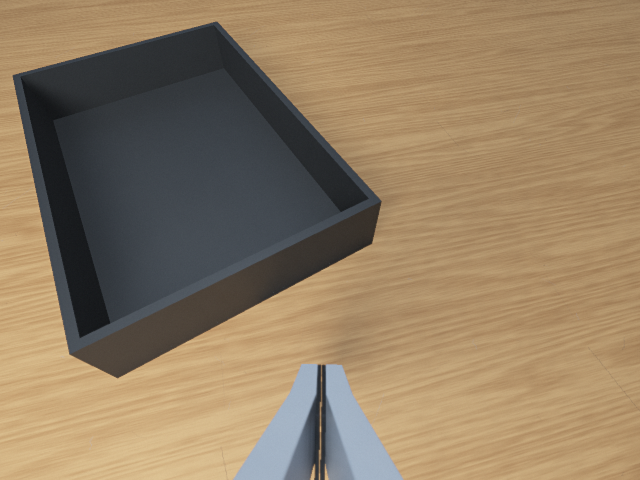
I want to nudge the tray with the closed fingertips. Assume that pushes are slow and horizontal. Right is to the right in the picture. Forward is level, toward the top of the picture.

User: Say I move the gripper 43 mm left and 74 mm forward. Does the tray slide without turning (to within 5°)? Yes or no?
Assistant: Yes

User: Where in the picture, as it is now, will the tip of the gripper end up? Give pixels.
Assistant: (227, 219)

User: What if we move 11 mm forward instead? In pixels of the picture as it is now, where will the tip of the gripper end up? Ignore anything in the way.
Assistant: (321, 360)
